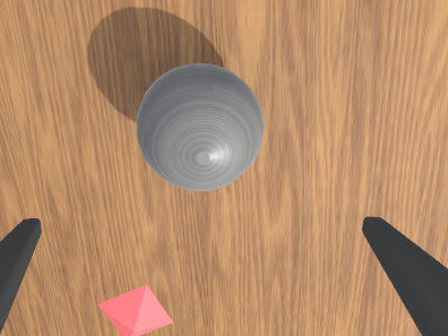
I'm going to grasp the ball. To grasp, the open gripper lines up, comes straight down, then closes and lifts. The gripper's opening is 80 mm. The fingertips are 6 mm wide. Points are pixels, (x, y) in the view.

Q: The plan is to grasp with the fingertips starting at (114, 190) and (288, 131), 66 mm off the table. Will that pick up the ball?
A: No.
